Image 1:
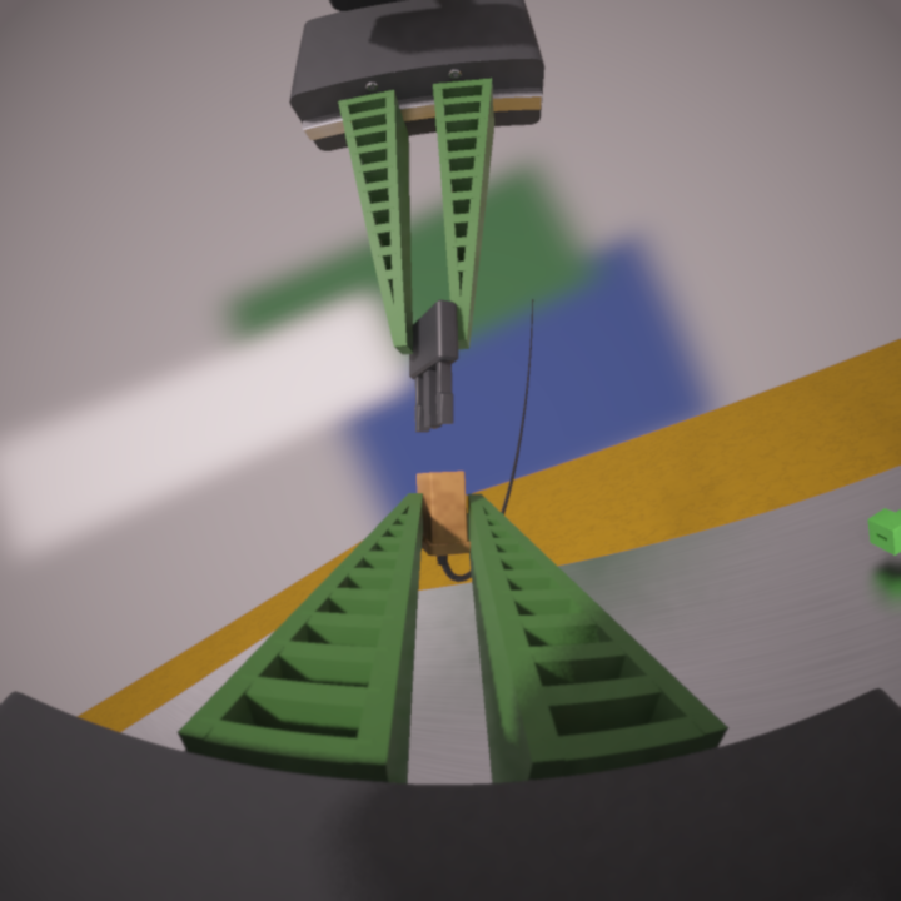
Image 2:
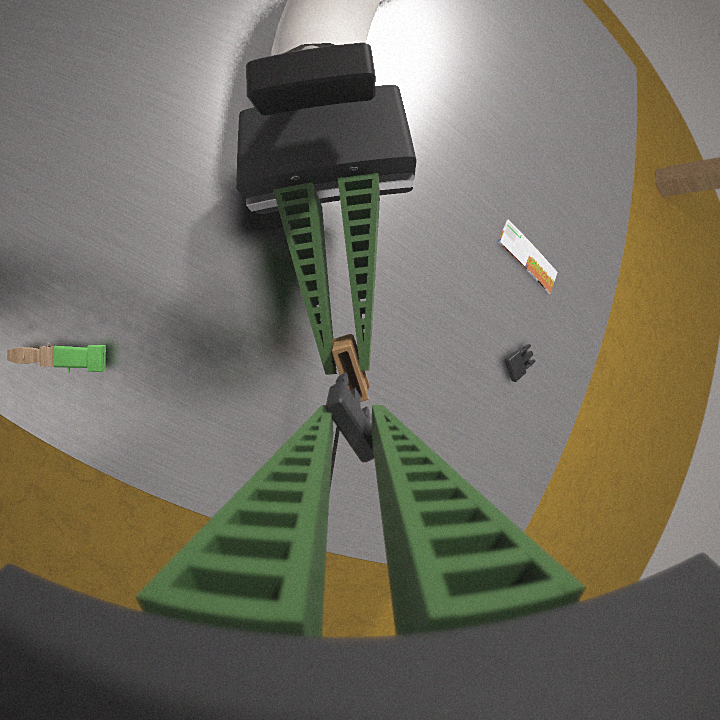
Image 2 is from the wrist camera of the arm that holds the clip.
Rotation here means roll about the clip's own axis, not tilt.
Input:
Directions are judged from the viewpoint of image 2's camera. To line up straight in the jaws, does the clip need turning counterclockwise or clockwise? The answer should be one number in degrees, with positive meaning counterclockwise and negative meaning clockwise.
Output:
-31
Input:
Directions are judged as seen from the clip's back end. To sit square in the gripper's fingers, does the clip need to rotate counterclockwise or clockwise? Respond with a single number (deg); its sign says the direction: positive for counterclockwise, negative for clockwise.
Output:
-31
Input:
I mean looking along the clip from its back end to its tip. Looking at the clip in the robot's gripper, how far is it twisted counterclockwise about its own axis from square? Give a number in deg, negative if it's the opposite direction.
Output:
31
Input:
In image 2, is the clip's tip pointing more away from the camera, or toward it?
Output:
Away
